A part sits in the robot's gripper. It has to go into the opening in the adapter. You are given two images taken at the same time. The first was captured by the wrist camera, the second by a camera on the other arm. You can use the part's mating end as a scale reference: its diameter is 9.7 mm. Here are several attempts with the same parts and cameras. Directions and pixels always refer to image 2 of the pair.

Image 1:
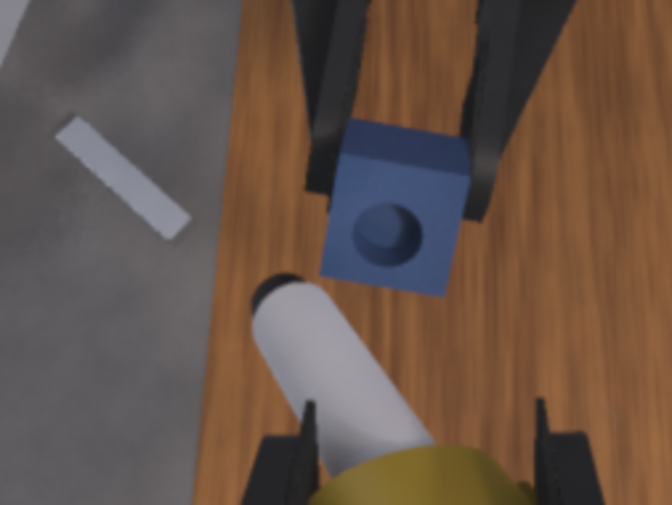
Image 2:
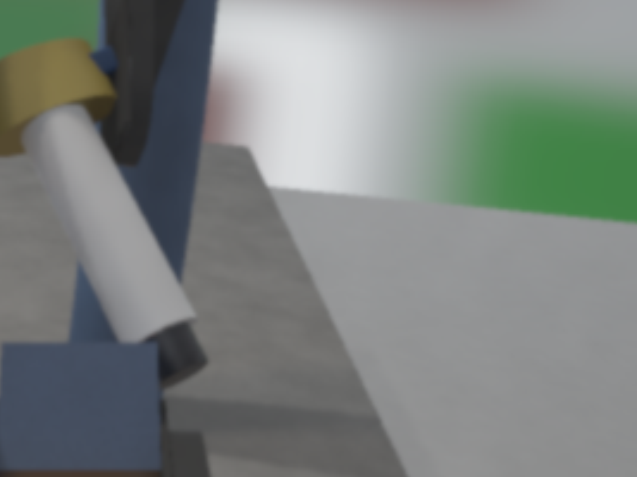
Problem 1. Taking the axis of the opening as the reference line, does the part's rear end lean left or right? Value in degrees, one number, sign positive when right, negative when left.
-25

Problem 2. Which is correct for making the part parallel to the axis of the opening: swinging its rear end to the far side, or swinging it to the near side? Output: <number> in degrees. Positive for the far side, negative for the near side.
+6

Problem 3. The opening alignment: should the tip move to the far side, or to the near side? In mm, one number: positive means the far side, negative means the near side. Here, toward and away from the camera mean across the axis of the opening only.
-13
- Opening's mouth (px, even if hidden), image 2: [85, 372]
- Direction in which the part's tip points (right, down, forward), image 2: [0.43, 0.80, -0.42]
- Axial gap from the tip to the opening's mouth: 3 mm

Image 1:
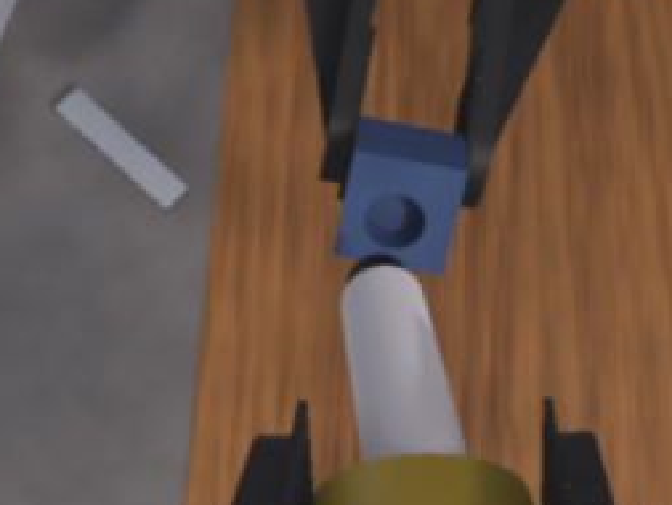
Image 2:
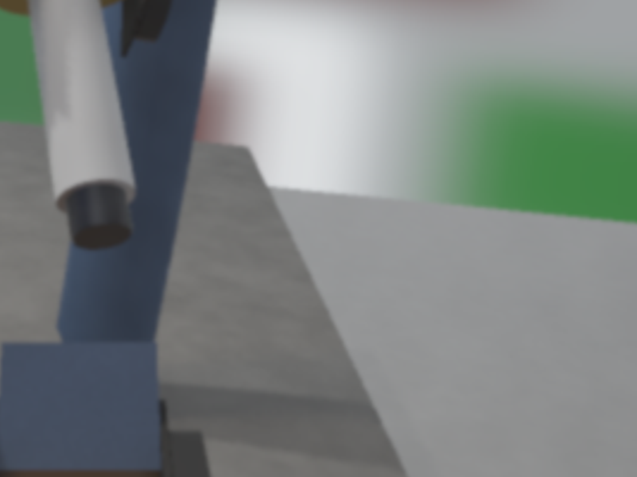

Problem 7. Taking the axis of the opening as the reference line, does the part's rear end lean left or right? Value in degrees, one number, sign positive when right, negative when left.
-9

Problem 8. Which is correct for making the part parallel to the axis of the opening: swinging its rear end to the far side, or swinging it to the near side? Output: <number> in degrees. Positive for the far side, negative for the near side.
+1

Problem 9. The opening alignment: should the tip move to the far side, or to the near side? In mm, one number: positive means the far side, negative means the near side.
+1
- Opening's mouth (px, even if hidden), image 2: [85, 372]
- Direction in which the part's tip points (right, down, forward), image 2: [0.15, 0.85, -0.51]
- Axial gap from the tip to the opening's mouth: 21 mm

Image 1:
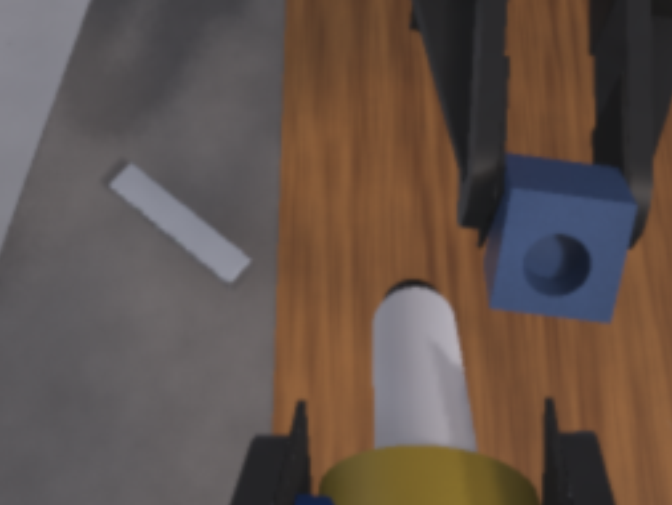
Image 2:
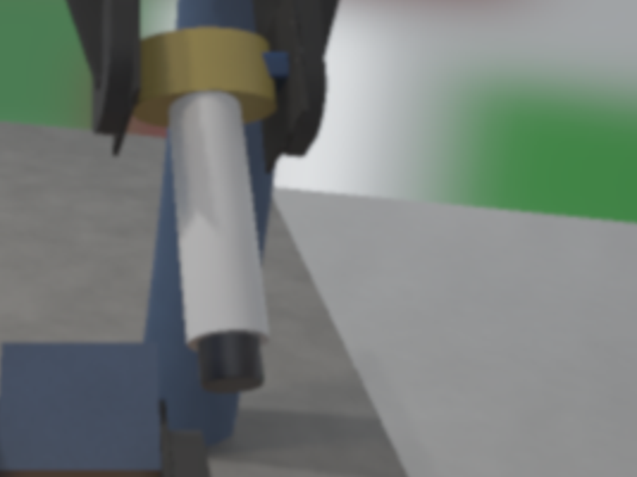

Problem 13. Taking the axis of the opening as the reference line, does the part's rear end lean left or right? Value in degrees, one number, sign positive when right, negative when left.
-2

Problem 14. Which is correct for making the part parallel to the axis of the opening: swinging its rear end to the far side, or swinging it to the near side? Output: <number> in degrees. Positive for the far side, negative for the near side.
+3

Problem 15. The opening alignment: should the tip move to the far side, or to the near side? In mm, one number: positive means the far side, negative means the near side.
-11
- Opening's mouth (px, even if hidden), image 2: [85, 372]
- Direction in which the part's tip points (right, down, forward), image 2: [0.03, 0.87, -0.50]
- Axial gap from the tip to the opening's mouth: 1 mm

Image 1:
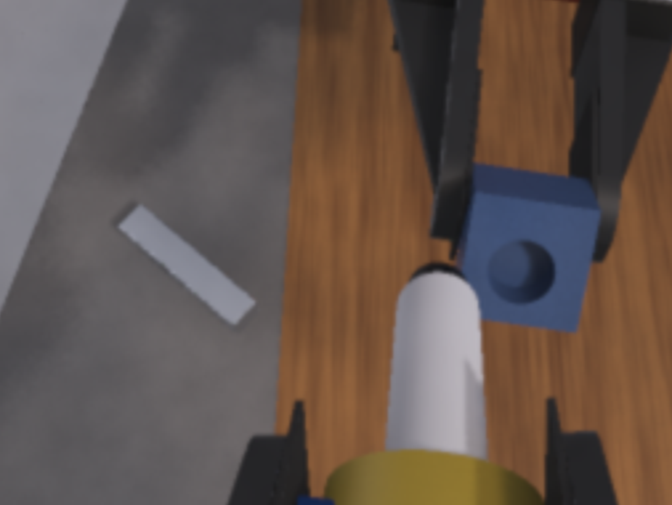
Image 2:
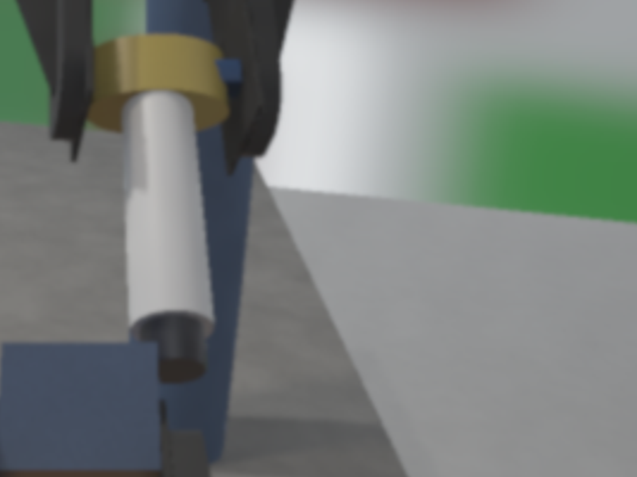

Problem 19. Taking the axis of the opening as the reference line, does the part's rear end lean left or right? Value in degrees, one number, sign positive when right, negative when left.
-1

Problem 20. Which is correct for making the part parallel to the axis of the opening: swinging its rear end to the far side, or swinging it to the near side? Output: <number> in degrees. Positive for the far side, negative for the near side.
-5

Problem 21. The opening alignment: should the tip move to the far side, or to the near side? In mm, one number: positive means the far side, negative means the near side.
-4
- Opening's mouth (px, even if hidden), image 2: [85, 372]
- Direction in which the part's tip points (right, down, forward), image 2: [0.02, 0.79, -0.62]
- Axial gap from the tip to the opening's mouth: 1 mm
